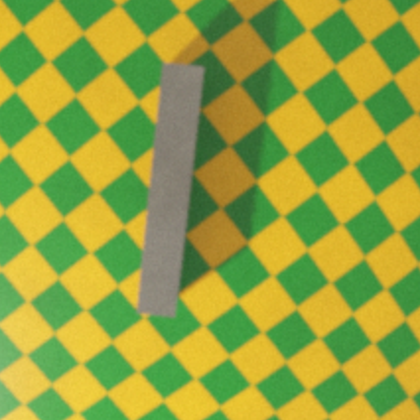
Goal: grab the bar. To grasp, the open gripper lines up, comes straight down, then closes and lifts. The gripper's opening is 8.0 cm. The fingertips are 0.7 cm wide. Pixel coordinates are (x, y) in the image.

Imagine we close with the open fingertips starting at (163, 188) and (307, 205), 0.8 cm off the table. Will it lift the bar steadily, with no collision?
No.
